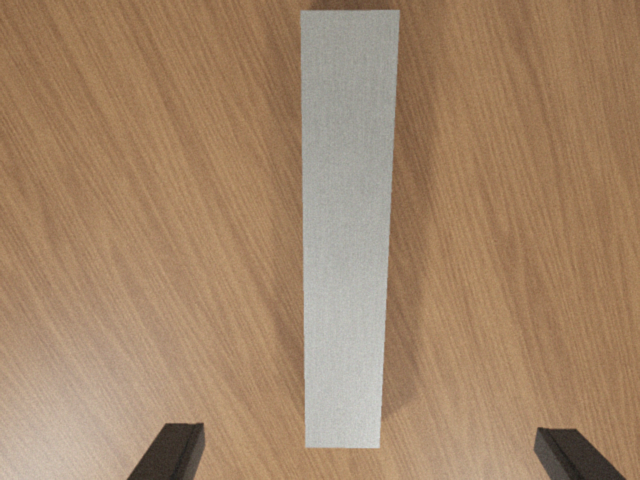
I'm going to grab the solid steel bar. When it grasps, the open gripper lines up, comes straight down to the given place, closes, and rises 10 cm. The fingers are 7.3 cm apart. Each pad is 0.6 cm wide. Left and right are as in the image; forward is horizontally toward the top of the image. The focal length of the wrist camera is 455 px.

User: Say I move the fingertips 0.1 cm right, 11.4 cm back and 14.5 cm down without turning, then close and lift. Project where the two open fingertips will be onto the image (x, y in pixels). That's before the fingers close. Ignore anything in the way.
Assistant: (283, 423) and (405, 424)

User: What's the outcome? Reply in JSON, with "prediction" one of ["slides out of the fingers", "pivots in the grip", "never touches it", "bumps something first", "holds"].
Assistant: {"prediction": "pivots in the grip"}

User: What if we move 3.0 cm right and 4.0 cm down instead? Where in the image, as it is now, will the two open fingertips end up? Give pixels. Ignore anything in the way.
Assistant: (337, 342) and (577, 345)

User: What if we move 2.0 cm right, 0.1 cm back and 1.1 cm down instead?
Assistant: (298, 408) and (597, 412)
